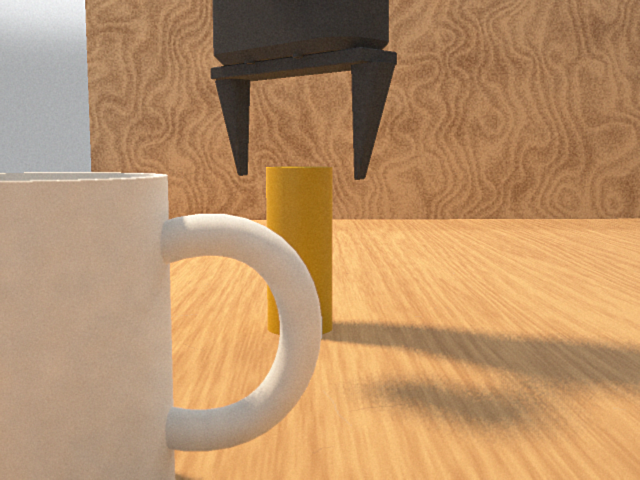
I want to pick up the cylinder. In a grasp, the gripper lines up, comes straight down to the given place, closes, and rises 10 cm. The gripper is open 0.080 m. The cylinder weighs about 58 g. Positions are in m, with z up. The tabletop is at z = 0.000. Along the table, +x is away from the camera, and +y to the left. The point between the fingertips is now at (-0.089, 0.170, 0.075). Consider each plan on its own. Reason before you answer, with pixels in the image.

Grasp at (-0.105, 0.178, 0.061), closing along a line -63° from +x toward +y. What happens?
Open fingertips: (192, 212) and (352, 205)
Their height above the table: 0.061 m
Way in: clear.
The fingers overlap it by 0.019 m from their tips.
They only catch its edge, so the first finger pushes it aside.
Answer: A finger catches its edge, and pushes it aside.

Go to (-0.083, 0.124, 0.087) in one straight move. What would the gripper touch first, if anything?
Path of the gripper's tip: (296, 177) to (389, 150)
Height above the table: 0.075 m to 0.087 m
Nothing is in the way.
Answer: Nothing

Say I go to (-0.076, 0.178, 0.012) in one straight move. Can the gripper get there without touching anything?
Path of the gripper's tip: (296, 177) to (281, 301)
Height above the table: 0.075 m to 0.012 m
After 0.045 m, the body of the gripper hits the cylinder at (331, 167).
Answer: No.
